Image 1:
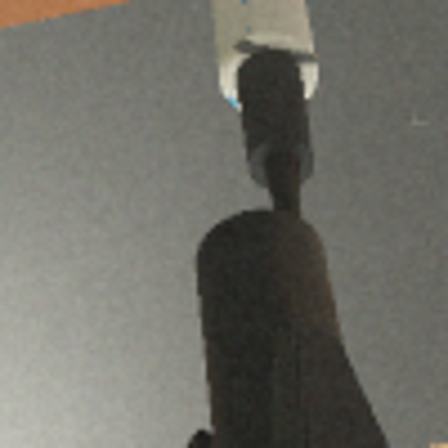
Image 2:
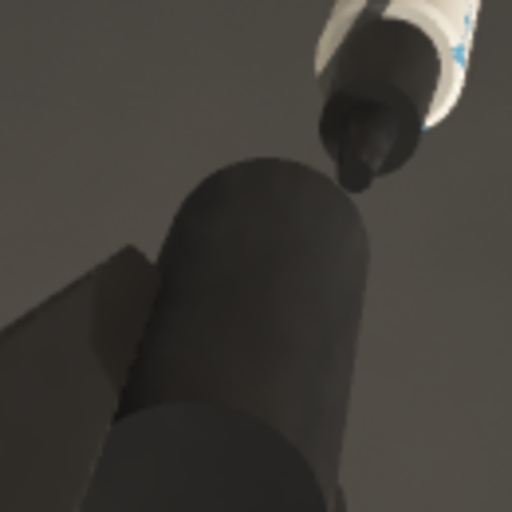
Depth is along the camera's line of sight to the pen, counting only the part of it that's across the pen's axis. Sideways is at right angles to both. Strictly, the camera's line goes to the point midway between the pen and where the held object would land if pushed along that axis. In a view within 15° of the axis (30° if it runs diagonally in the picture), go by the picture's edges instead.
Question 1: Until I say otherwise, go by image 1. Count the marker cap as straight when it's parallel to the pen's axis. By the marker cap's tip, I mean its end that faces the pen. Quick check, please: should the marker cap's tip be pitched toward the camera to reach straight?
No

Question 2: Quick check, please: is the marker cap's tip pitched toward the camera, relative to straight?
Yes

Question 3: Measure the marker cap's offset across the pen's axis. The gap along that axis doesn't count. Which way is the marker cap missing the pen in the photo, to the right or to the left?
It's missing it to the left.

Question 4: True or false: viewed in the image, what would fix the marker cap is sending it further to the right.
True

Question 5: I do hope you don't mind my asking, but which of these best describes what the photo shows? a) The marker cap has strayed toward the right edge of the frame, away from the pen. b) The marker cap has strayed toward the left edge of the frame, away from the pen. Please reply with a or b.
b

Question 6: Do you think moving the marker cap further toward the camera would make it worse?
Yes

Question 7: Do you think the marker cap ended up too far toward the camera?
Yes

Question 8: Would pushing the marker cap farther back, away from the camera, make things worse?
No
